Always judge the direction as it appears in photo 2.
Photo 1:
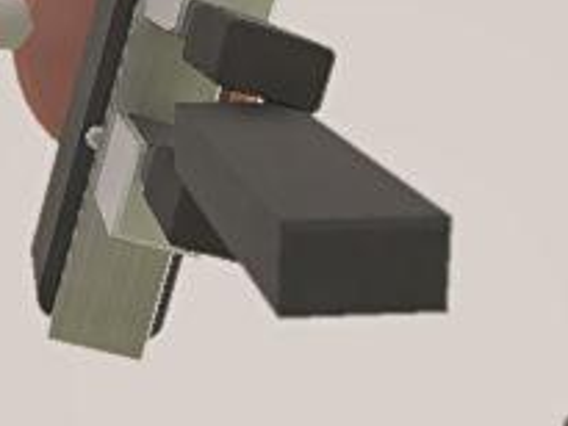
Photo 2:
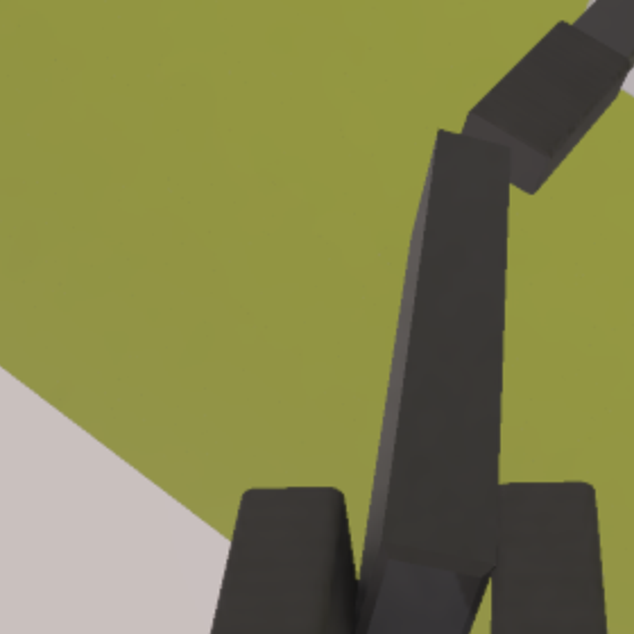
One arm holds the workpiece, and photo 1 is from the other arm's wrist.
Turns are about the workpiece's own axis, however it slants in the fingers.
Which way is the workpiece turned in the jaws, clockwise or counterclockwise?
clockwise
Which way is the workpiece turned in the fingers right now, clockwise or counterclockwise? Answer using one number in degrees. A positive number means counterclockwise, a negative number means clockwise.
-16
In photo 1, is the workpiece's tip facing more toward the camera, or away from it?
toward
